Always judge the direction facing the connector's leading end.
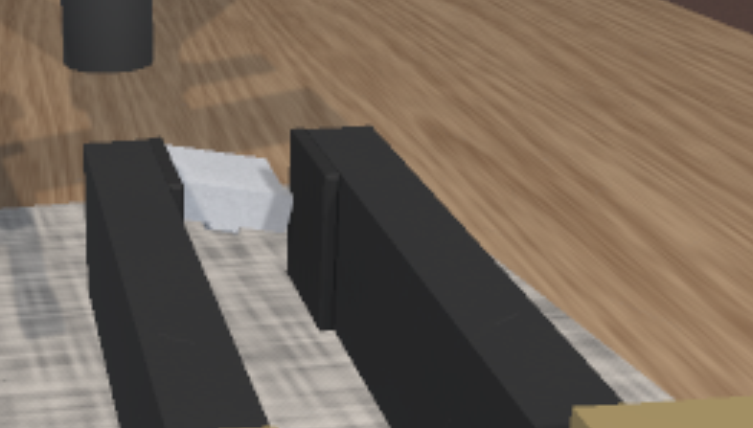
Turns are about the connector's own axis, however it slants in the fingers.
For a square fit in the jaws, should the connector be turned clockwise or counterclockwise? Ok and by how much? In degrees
clockwise, 12°

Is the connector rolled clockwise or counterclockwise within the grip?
counterclockwise
